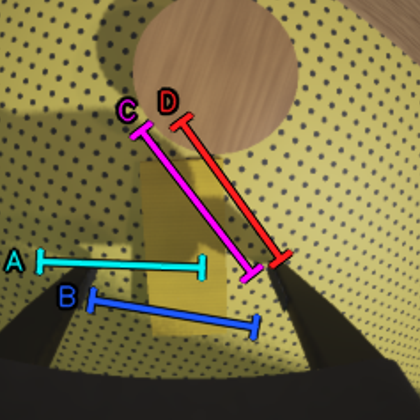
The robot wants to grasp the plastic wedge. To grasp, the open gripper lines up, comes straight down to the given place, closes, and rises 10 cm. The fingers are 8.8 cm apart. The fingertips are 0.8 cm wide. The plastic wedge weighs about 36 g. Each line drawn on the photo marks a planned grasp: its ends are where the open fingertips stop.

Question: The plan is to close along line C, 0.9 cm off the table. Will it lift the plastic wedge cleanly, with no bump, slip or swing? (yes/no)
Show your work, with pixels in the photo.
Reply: Open fingertips: [141, 130] and [251, 273]
Way in: clear.
The fingers overlap it by 0.3 cm from their tips.
They only catch its edge, so the first finger pushes it aside.
Answer: no
